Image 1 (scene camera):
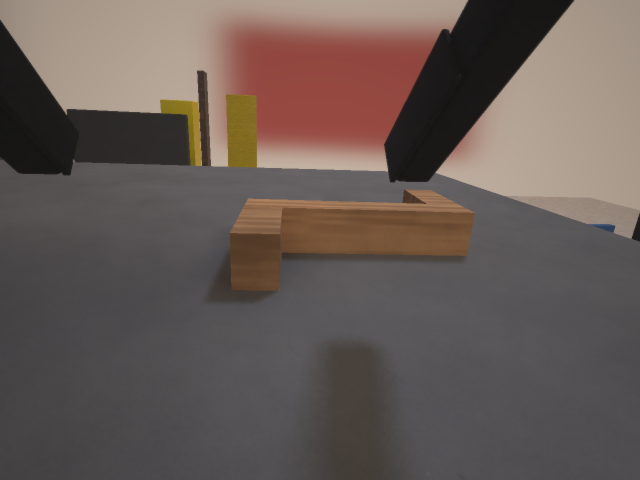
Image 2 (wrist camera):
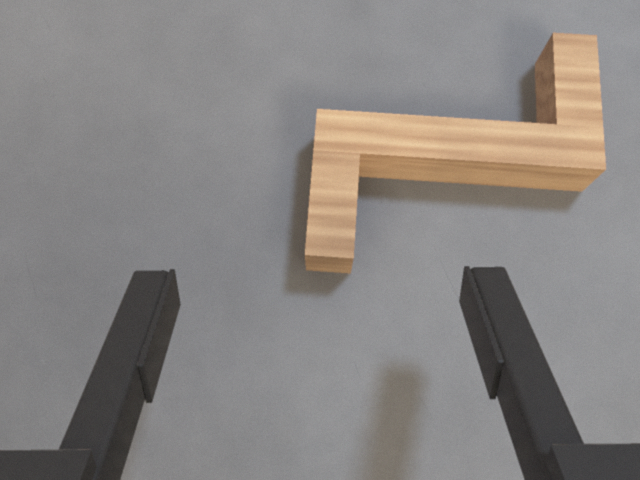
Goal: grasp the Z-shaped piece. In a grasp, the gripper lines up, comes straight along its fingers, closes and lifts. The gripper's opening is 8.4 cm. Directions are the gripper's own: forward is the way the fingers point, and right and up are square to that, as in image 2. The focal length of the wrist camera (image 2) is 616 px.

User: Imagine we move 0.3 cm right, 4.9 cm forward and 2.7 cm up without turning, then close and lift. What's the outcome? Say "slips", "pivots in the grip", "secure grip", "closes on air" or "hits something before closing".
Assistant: closes on air
